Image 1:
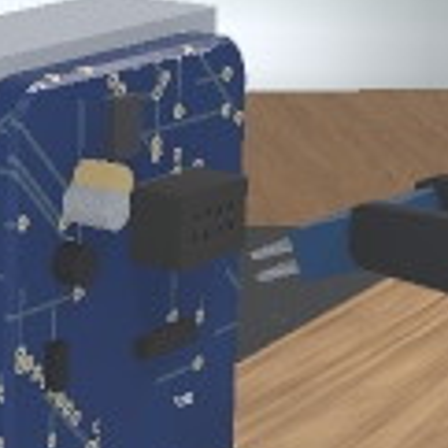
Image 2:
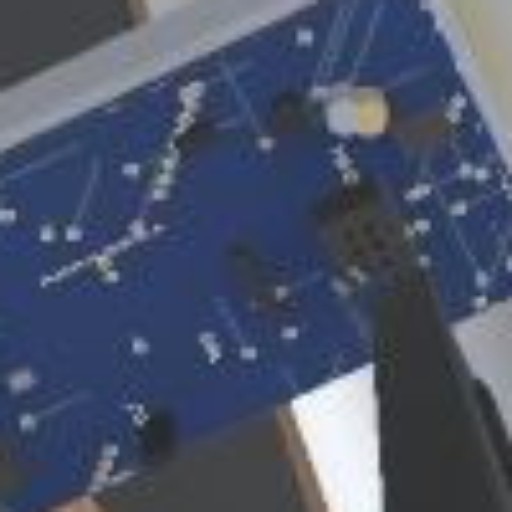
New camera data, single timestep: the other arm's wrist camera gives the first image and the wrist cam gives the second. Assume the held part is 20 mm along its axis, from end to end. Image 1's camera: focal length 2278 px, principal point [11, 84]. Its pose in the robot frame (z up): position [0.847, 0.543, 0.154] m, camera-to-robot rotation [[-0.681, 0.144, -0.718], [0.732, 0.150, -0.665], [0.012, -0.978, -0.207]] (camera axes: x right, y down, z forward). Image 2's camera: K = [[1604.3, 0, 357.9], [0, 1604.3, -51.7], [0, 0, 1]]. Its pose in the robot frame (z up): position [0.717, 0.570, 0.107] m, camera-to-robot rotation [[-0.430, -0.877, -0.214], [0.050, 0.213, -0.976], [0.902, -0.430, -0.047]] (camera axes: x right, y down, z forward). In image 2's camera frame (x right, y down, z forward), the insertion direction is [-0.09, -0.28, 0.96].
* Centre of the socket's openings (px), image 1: [214, 223]
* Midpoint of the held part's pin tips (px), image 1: [272, 259]
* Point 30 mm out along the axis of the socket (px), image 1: [441, 271]
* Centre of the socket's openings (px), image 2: [371, 259]
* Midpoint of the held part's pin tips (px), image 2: [357, 301]
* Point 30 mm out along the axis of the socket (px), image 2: [397, 390]
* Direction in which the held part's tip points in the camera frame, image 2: [-0.45, -0.15, 0.88]
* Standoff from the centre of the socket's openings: 8 mm
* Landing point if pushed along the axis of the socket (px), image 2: [351, 269]
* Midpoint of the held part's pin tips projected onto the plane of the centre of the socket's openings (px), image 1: [213, 246]
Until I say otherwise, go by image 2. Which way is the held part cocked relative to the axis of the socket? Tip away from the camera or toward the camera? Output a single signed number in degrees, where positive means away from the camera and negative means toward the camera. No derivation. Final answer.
+3
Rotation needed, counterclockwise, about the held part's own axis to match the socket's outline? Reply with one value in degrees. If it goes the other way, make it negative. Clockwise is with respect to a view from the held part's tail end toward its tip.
0
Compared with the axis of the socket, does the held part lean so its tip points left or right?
Left
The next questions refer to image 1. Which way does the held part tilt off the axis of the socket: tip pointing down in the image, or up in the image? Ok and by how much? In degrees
Down, 23°
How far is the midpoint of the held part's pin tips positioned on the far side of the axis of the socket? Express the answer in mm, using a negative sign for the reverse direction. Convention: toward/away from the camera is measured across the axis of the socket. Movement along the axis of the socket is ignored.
+1
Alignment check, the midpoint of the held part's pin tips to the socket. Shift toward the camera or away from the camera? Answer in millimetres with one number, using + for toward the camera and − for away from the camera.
+1
